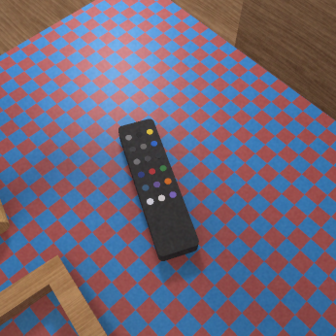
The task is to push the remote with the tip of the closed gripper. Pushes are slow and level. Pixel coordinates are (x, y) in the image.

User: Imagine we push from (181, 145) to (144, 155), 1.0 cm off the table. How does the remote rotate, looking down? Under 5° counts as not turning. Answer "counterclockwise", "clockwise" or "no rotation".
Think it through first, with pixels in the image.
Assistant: In the image, it goes mostly left.
The center of mass is at (155, 184).
The push's line passes above the center of mass.
Pushing left, above the center of mass, turns it counterclockwise.
Answer: counterclockwise
